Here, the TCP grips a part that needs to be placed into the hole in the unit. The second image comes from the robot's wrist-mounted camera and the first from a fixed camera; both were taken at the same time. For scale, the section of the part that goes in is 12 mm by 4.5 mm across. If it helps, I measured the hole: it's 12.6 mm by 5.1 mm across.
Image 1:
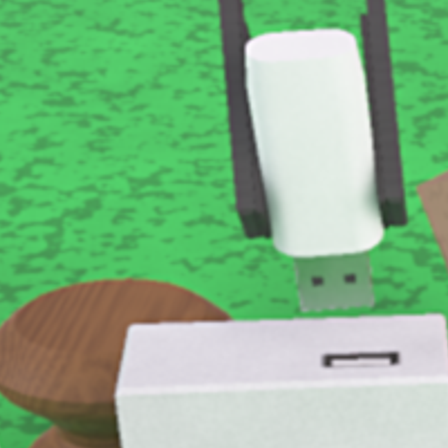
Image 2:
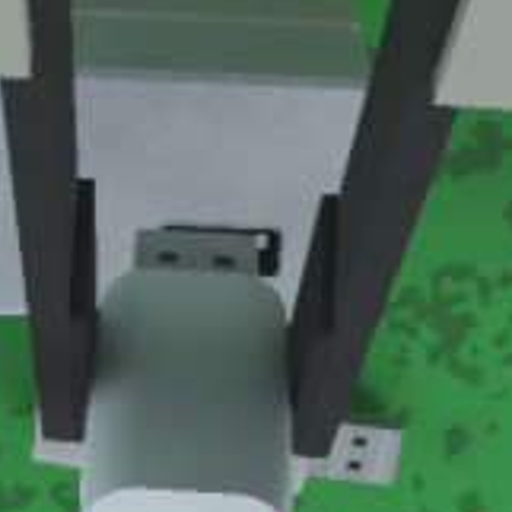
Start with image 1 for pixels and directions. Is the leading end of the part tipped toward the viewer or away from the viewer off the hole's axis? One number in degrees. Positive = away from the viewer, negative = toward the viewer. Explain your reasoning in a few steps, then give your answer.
If it were straight, the part would be seen about 67° from end-on
It's seen about 57° from end-on
Its tail end leans 67 - 57 = 10° toward the viewer, so its leading end points away from the viewer
Answer: 10
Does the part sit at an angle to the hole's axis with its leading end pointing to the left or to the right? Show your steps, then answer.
Leading end at [337, 301]
30 mm back along its center line: [314, 140]
If it were straight, that would be at [325, 127]
The difference has a component of 11.8 px to the left
At about 6.41 px/mm, that's 11.8 / 6.41 = 1.8 mm
Its tail end leans asin(1.8 / 30) = 3° that way, so its leading end points to the right
Answer: right
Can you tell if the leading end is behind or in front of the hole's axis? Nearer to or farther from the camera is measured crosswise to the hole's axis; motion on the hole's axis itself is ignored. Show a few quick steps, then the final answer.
Image 1: leading end at [337, 301], hole at [361, 359]
Image 2: leading end at [195, 250], hole at [220, 250]
Let g be the gap along the axis, d the offset away from image 1's camera, and s the offset to the right in image 1
s ≈ -3.2 mm
In image 1 it looks 9.8 mm out along the axis: 0.91 g + 0.42 d = 9.8
In image 2 it looks -0.5 mm out along the axis: 0.35 g - 0.91 d + 0.21 s = -0.5
Solving: g = 9.2 mm, d = 3.4 mm
Answer: behind
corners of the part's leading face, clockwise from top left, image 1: [301, 297], [373, 291], [374, 306], [301, 312]
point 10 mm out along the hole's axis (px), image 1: [357, 304]
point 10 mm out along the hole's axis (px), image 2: [226, 285]
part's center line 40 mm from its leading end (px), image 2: [186, 491]
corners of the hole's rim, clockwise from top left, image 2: [161, 225], [282, 229], [278, 276], [158, 271]
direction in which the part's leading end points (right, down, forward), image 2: [0.04, -0.62, 0.79]
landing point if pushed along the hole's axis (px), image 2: [190, 219]
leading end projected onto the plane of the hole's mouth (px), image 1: [341, 352]
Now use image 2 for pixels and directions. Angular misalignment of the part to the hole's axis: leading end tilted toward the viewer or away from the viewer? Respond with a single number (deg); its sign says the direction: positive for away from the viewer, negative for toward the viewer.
-9
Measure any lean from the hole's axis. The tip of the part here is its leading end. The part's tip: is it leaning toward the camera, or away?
toward
